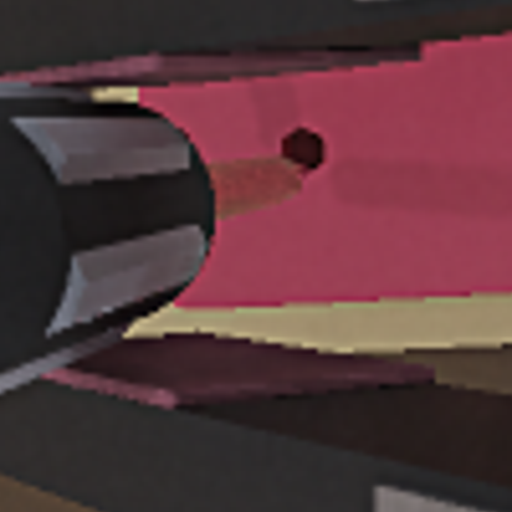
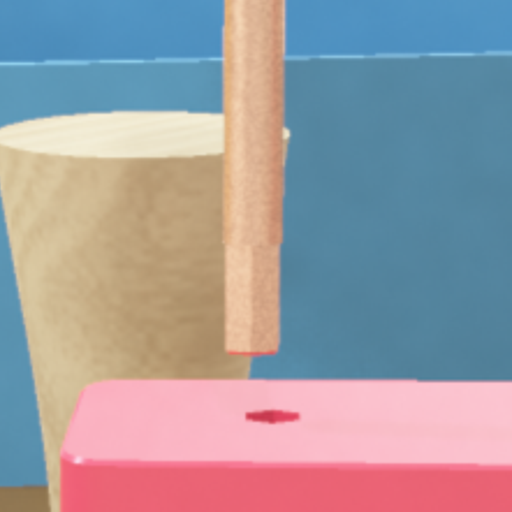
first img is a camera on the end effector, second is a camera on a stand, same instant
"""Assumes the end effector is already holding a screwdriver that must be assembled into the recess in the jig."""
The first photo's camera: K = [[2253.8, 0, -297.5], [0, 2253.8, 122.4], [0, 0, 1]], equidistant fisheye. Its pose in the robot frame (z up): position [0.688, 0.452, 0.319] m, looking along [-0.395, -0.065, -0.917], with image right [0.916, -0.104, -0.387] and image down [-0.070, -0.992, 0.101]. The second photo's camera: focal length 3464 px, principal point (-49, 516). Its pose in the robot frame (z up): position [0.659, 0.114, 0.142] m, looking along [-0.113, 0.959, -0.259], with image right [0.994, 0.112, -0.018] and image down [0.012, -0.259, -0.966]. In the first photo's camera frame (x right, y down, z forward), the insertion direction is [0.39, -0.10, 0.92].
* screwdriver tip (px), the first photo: (280, 179)
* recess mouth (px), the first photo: (302, 151)
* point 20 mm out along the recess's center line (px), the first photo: (277, 173)
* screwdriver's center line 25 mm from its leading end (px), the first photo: (242, 186)
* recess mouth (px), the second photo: (272, 416)
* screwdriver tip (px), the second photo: (252, 352)
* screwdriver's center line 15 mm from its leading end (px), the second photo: (253, 187)
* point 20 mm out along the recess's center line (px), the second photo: (273, 201)
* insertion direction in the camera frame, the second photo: [0.02, 0.97, 0.26]
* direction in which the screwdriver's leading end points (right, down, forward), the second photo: [0.01, 0.99, 0.16]
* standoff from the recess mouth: 6.5 mm
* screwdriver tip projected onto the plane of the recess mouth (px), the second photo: (251, 421)
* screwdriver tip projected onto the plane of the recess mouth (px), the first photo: (288, 171)
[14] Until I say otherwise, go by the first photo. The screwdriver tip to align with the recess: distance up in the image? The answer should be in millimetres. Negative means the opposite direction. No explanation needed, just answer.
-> 2.4
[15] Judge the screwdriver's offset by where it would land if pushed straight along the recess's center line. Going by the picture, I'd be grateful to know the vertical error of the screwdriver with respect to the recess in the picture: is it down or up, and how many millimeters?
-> Down, 2.4 mm
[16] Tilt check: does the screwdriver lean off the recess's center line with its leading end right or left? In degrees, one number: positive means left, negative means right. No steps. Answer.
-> -1
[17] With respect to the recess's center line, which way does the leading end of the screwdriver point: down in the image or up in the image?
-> down
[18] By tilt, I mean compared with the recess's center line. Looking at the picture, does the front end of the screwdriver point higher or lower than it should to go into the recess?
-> lower
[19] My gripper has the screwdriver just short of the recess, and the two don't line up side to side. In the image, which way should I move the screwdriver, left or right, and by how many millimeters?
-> Right, 1.6 mm
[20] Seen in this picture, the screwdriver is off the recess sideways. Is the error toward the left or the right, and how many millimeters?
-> Toward the left, 1.6 mm
